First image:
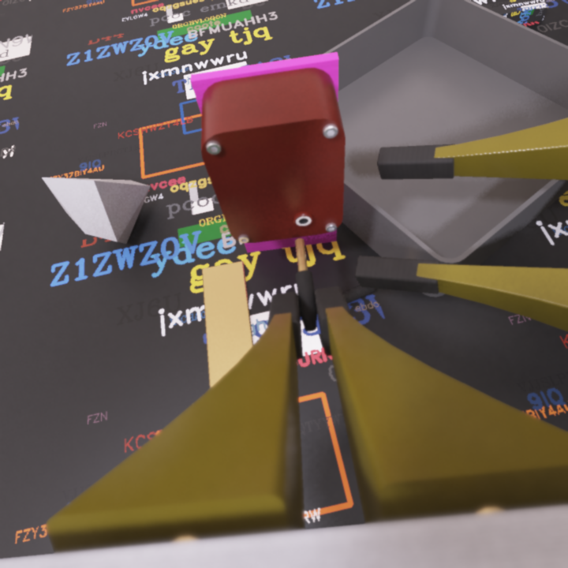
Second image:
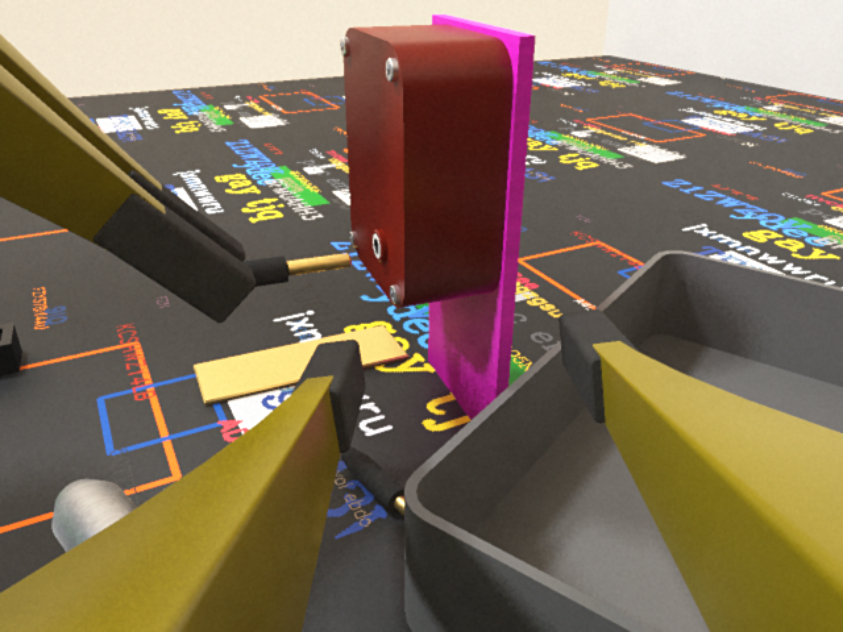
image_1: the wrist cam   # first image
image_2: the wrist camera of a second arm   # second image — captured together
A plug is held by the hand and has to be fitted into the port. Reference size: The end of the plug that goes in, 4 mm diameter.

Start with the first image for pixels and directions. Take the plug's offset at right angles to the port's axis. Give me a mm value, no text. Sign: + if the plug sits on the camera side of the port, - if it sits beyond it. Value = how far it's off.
-4
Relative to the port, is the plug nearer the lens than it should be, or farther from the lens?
Farther
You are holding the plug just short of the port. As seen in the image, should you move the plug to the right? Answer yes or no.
Yes
